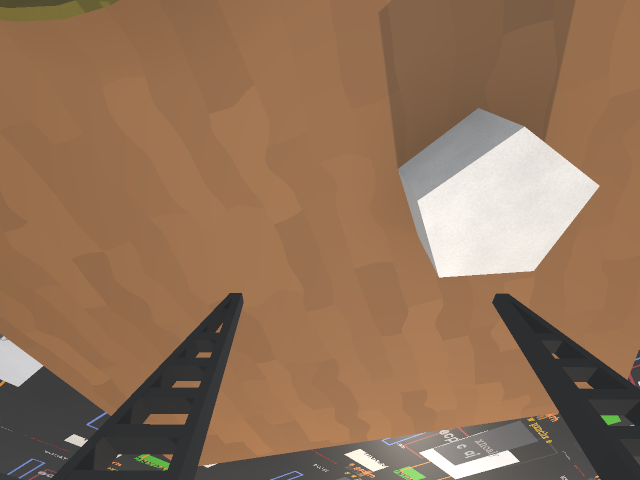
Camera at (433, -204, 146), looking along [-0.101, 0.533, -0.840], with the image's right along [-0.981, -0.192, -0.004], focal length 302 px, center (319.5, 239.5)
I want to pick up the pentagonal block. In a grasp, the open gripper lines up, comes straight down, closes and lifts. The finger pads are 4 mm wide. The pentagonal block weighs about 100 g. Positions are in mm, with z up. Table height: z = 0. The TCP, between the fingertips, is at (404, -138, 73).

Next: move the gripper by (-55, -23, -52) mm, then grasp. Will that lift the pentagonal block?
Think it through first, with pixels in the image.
Open fingertips: (393, 198) and (576, 198)
Their height above the table: 20 mm
Way in: clear.
The fingers overlap it by 16 mm from their tips.
Width at the pads: 64 mm
Once gripped, the pads press on it about 20° from head-on.
Weight: about 100 g
Center of mass: (480, 199), 2 mm horizontally from the middle of where it's gripped
The pads can hold that.
Answer: Yes
